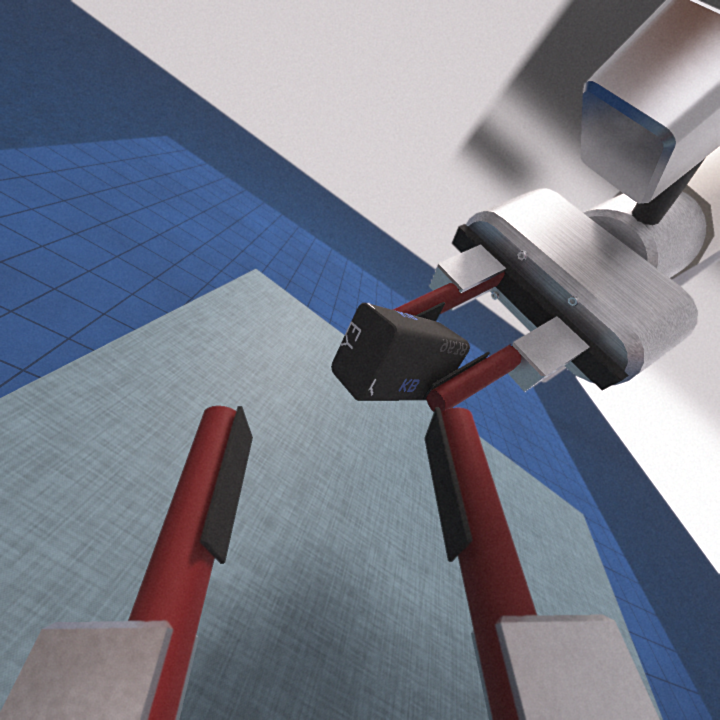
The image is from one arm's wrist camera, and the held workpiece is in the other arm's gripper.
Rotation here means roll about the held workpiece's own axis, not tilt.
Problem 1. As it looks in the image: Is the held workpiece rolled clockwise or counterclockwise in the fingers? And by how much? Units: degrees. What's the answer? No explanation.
Counterclockwise, 16.5°
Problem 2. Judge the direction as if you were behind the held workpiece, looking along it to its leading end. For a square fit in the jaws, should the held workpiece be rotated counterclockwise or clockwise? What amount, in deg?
Counterclockwise, 16.5°
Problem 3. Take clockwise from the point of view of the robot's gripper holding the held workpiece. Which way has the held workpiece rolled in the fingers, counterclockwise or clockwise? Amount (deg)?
Clockwise, 16.5°
